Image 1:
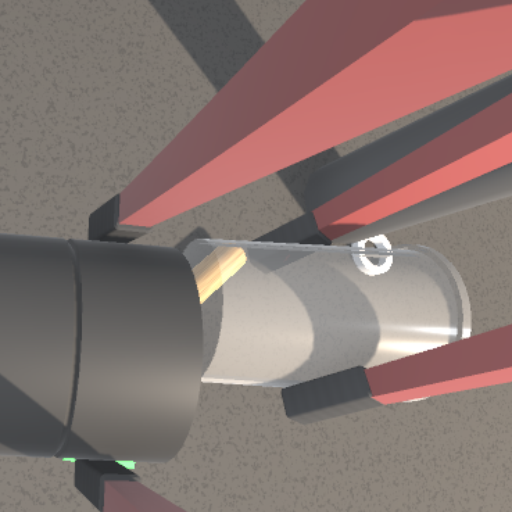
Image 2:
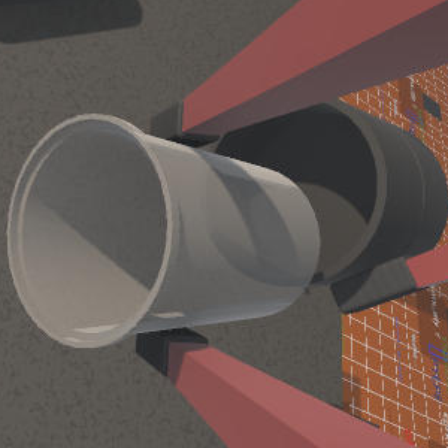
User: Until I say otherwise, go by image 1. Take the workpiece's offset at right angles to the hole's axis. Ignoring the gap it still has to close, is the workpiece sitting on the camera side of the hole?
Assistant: No
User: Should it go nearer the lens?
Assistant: Yes
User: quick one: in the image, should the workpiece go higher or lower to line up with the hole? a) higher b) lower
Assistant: b
